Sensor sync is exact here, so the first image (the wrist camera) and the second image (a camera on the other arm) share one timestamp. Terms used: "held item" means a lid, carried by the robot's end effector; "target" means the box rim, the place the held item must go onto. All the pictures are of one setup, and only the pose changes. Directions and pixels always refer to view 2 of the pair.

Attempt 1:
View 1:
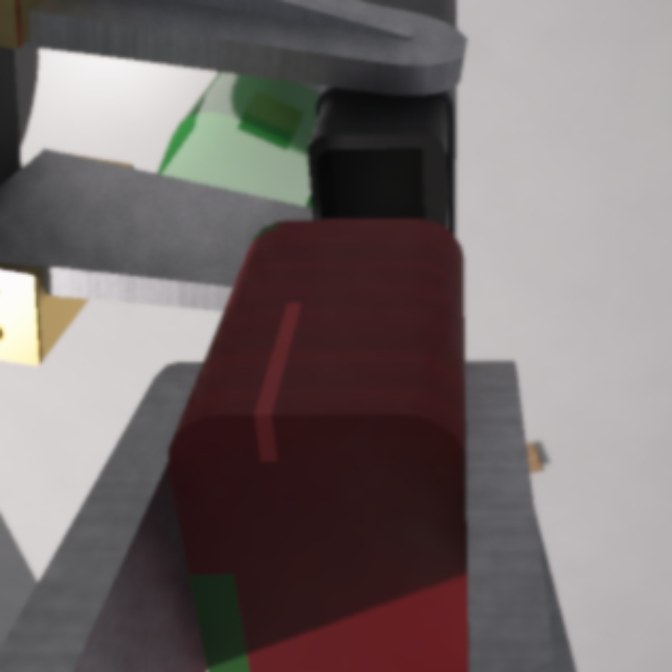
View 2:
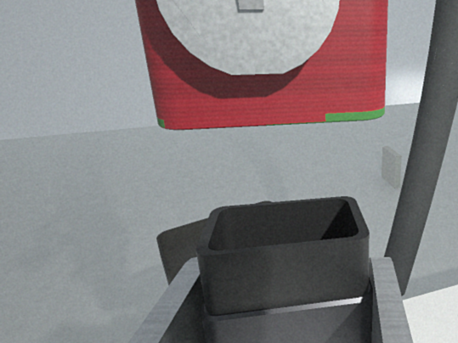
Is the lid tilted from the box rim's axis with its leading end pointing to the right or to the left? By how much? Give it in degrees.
0°

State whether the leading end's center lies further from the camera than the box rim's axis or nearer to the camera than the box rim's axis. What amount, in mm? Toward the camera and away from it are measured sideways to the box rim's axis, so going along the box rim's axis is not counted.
0.0 mm

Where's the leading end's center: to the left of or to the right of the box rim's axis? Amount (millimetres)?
0.0 mm
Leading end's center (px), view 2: (277, 109)
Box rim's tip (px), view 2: (285, 221)
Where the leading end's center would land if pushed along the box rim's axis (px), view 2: (285, 221)
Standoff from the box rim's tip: 23.5 mm

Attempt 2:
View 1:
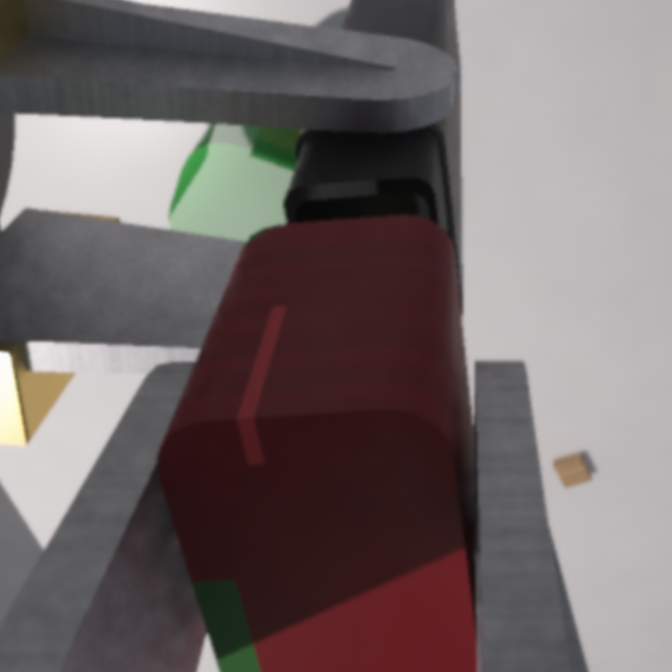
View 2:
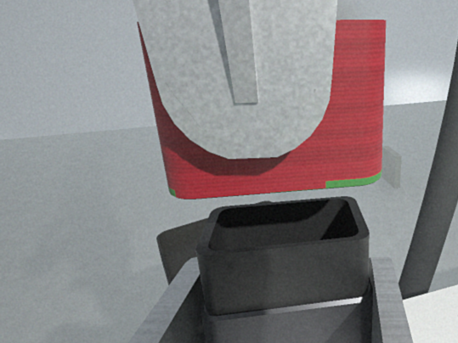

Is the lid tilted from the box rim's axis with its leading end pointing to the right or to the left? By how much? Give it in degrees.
0°

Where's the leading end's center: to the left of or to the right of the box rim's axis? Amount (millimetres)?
0.2 mm left
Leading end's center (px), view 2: (280, 167)
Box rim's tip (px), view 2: (285, 221)
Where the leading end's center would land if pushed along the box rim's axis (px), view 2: (284, 221)
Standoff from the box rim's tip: 12.0 mm

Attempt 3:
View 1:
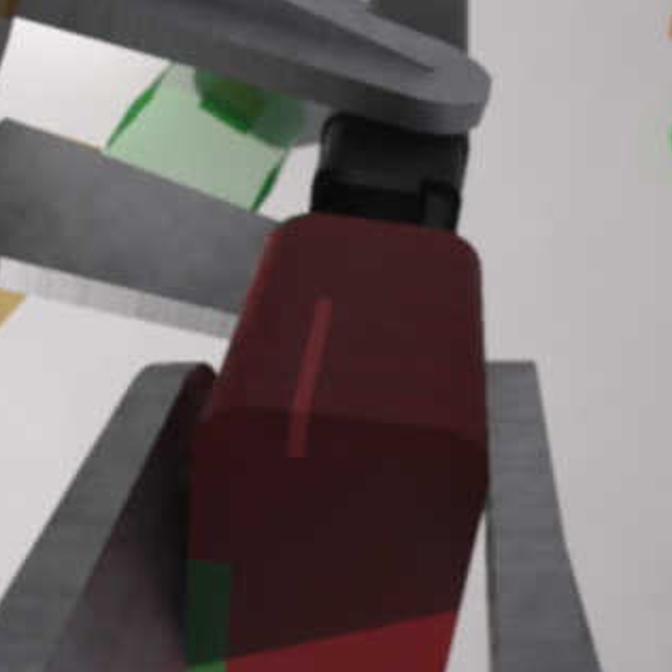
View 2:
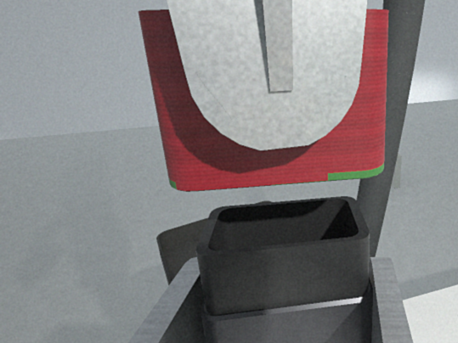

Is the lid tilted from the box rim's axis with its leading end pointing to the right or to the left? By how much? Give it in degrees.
0°

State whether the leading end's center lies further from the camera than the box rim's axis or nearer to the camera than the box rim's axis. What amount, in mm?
0.1 mm nearer

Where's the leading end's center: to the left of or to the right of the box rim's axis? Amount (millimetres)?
0.1 mm right
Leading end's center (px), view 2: (281, 161)
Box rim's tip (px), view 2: (285, 221)
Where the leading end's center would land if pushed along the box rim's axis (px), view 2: (286, 221)
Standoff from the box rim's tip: 13.3 mm

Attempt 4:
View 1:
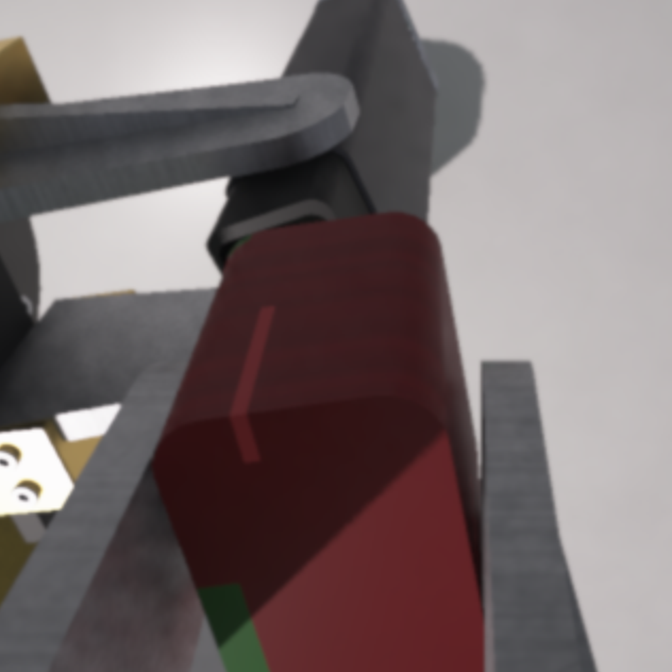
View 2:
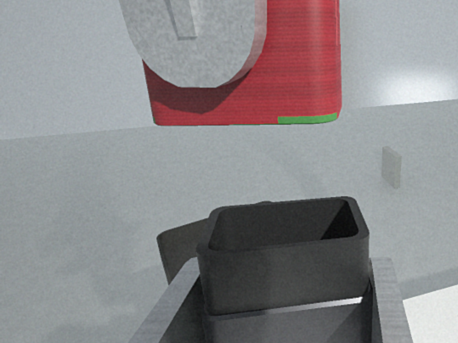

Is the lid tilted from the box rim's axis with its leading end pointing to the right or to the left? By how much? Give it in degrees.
0°

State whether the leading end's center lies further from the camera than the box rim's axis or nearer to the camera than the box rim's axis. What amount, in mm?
11.8 mm further

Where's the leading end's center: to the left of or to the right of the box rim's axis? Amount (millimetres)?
4.3 mm left
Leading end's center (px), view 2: (256, 113)
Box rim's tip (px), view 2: (285, 221)
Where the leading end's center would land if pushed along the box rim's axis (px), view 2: (263, 197)
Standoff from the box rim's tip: 20.3 mm
